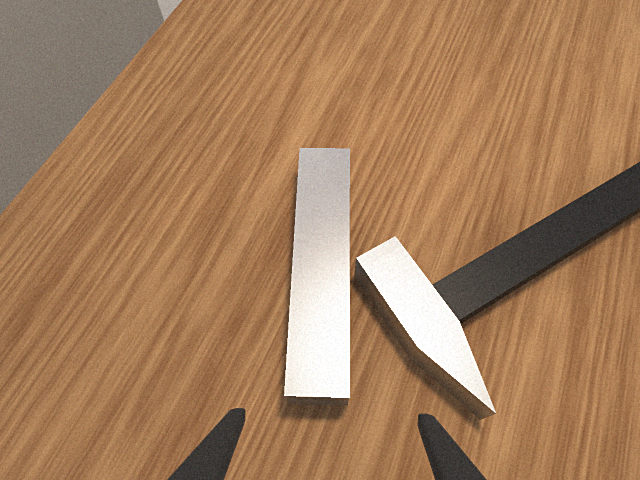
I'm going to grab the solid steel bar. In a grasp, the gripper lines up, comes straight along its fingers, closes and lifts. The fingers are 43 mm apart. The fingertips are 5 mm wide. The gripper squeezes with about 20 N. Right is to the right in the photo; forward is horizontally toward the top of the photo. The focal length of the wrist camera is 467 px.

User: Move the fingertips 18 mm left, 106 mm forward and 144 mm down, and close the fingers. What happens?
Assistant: A finger hits the solid steel bar on the way in.

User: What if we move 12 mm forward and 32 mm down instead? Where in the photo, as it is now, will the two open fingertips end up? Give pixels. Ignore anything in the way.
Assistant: (265, 387) and (398, 391)

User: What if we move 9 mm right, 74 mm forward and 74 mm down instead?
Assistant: (302, 264) and (396, 266)

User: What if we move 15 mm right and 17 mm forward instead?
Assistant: (306, 348) and (469, 352)

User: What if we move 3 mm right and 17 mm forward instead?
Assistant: (263, 347) and (424, 351)
